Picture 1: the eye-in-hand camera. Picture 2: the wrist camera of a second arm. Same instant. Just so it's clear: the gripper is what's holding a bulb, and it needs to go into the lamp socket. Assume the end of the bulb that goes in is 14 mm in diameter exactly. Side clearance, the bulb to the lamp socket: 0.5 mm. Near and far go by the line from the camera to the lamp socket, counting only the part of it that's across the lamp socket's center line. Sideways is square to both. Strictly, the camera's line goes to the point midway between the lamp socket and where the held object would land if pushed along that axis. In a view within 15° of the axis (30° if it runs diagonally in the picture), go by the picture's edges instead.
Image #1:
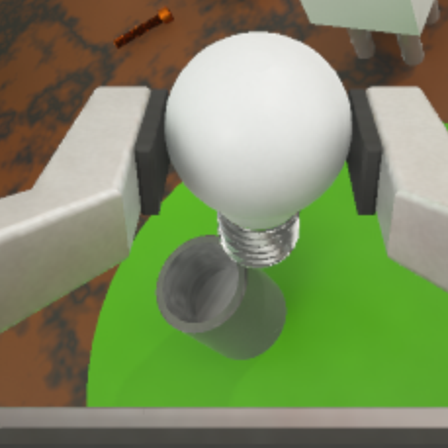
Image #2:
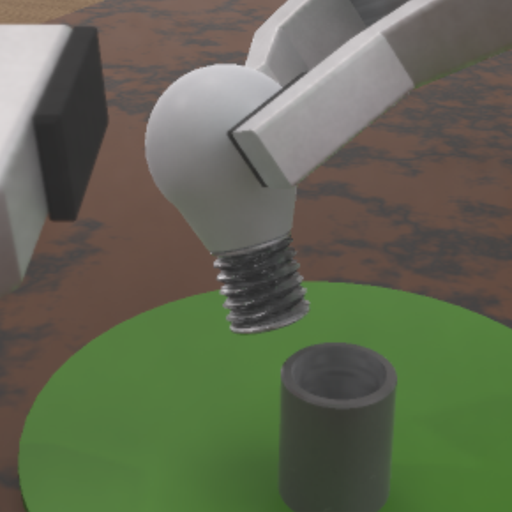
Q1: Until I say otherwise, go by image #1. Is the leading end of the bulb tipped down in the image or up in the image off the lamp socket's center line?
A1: Down
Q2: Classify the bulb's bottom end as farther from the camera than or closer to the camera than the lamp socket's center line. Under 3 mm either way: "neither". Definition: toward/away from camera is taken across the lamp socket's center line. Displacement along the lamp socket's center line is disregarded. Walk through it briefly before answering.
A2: Image #1: leading end at (258, 234), lamp socket at (199, 281)
Image #2: leading end at (270, 321), lamp socket at (338, 371)
Let g be the gap along the axis, d the offset away from image #1's camera, and s the offset downward in image #1
s ≈ -12.9 mm
In image #1 it looks -3.4 mm out along the axis: 0.53 g + 0.84 d + 0.08 s = -3.4
In image #2 it looks 7.5 mm out along the axis: 0.84 g - 0.53 d - 0.12 s = 7.5
Solving: g = 3.8 mm, d = -5.2 mm
Answer: Closer
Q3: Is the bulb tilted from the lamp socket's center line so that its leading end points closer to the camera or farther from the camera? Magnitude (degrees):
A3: 11° farther
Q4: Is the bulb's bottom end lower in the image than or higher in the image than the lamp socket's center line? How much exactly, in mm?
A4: 12.9 mm higher
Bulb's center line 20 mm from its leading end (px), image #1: (258, 168)
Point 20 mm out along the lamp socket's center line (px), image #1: (145, 240)
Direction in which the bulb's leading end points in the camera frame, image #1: [0.00, 0.60, 0.80]
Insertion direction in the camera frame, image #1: [0.36, 0.47, 0.81]
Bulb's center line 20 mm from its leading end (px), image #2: (240, 203)
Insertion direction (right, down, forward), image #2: [-0.03, 0.94, 0.33]
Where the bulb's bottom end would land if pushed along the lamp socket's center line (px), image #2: (270, 341)
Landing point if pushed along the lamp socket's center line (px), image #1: (265, 243)
